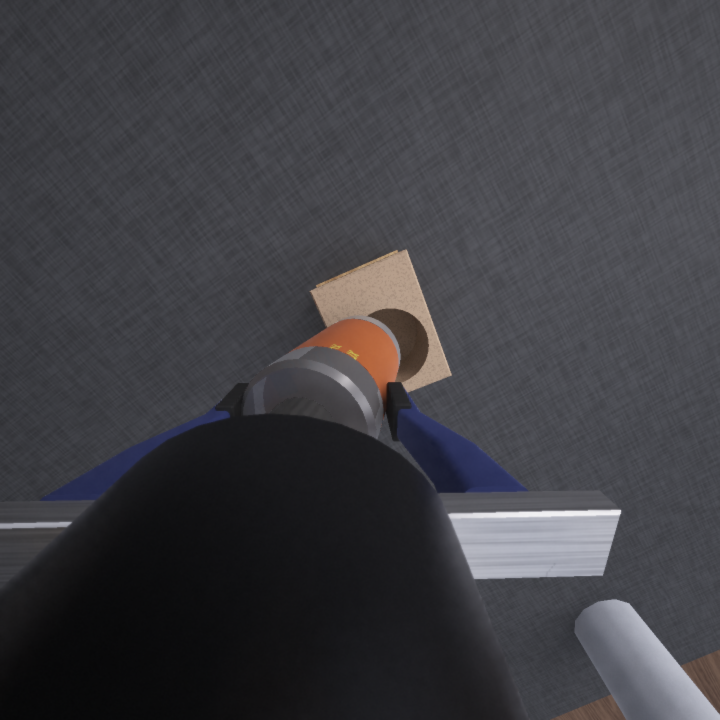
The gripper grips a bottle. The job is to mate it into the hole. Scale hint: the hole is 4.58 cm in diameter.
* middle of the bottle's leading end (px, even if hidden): [360, 354]
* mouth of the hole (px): [389, 347]
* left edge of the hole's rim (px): [350, 347]
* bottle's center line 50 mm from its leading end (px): [334, 388]
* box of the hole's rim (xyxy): [350, 308, 428, 384]
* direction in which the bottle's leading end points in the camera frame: [0.20, -0.28, 0.94]
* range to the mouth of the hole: 18.7 cm
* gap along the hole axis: 11 mm
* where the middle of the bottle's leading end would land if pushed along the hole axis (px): [360, 350]

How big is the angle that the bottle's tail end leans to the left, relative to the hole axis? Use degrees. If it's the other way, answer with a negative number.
+13

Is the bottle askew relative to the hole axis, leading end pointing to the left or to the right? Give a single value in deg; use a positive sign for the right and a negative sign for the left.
+13
